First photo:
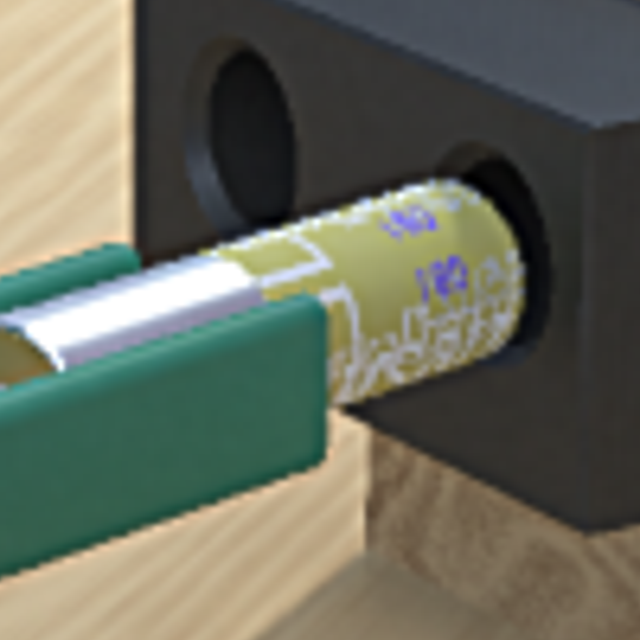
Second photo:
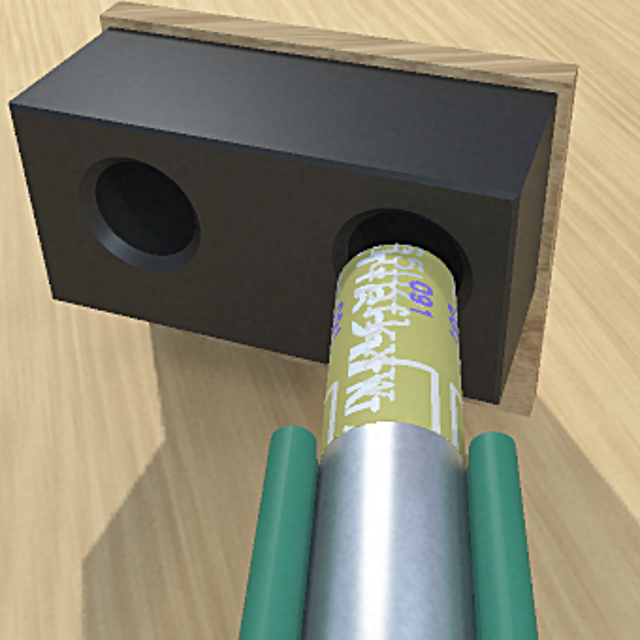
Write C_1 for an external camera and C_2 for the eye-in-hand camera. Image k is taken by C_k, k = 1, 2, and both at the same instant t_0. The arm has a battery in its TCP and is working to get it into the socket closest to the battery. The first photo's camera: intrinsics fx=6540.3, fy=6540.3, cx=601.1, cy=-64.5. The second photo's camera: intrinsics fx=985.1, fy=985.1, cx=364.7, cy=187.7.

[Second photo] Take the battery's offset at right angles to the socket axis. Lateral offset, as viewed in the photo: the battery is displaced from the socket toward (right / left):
Right
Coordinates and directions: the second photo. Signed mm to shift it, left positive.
0.7 mm
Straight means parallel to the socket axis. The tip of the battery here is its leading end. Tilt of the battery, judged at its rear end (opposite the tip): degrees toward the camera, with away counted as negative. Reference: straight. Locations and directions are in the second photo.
6°
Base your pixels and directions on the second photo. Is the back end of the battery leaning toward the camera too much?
Yes
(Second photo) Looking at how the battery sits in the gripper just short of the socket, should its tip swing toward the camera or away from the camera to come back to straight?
Its tip should swing 6° toward the camera.
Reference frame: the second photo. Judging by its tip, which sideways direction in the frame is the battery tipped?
Left
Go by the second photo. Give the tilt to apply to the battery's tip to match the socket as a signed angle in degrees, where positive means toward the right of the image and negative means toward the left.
+15°
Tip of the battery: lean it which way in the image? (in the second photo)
Right
